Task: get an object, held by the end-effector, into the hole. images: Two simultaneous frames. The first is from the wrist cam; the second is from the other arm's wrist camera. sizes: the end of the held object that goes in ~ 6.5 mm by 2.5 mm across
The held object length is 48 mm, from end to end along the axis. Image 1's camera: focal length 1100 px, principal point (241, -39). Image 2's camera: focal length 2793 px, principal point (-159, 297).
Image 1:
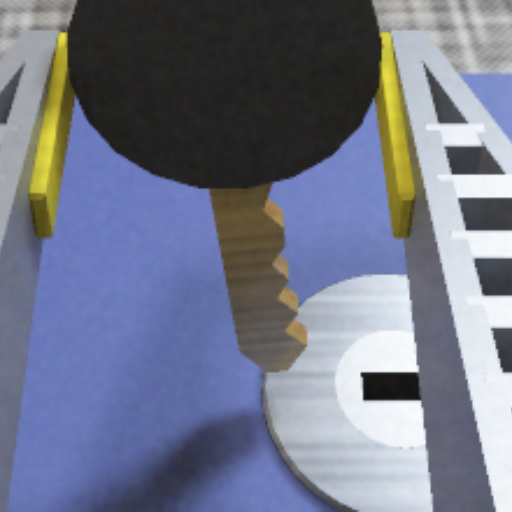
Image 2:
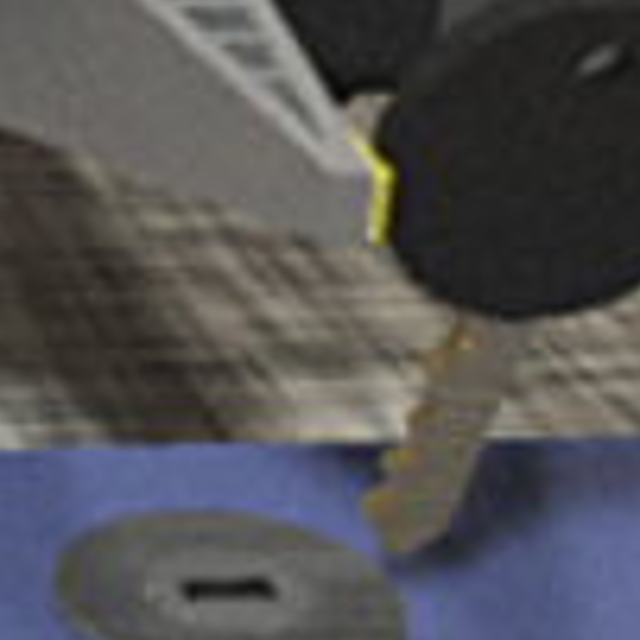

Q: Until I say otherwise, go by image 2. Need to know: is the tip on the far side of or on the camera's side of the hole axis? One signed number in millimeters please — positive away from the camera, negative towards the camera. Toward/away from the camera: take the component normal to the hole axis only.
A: 4.1
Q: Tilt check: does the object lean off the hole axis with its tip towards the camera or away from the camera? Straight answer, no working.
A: Away
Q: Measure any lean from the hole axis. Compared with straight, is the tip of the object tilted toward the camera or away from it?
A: The tip is tilted 8.9° away from the camera.
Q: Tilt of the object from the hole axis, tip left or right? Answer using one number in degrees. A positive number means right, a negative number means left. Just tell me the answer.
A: -12.0
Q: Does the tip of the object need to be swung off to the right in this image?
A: Yes.
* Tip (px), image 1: (277, 362)
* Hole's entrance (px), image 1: (398, 386)
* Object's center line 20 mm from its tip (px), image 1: (249, 197)
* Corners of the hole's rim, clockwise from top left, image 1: (360, 372), (433, 372), (437, 401), (363, 401)
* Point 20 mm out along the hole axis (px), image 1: (418, 262)
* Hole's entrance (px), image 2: (227, 589)
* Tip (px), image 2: (388, 543)
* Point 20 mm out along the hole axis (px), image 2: (257, 348)
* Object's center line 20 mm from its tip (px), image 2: (480, 333)
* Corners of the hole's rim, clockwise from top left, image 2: (175, 580), (267, 577), (279, 598), (187, 601)
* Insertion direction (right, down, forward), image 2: [-0.05, 0.92, 0.39]
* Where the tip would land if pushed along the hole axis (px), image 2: (381, 586)
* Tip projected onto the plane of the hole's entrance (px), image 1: (276, 383)
